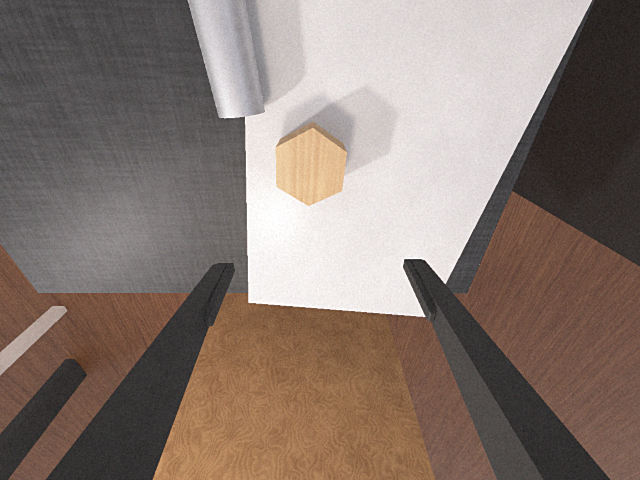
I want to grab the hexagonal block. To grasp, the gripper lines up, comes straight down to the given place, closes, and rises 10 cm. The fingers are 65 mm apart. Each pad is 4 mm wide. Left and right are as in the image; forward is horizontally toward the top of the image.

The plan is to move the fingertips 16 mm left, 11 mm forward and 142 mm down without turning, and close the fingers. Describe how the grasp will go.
A finger hits the hexagonal block on the way in.

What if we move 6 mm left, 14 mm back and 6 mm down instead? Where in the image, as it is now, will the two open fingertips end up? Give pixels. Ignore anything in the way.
[229, 282] and [378, 278]

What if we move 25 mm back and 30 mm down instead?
[257, 268] and [379, 265]

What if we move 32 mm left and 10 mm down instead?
[162, 252] and [318, 248]

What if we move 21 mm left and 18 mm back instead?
[191, 300] and [345, 297]
